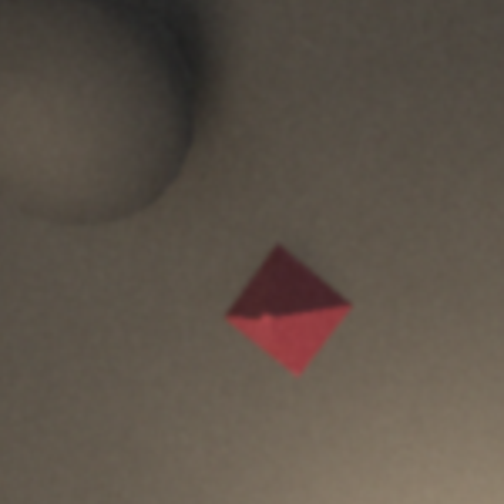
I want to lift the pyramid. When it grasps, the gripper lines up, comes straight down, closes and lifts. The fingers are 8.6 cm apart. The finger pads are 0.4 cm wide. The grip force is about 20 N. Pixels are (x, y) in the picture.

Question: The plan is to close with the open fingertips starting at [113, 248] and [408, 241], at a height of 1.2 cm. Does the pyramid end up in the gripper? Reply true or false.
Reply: false
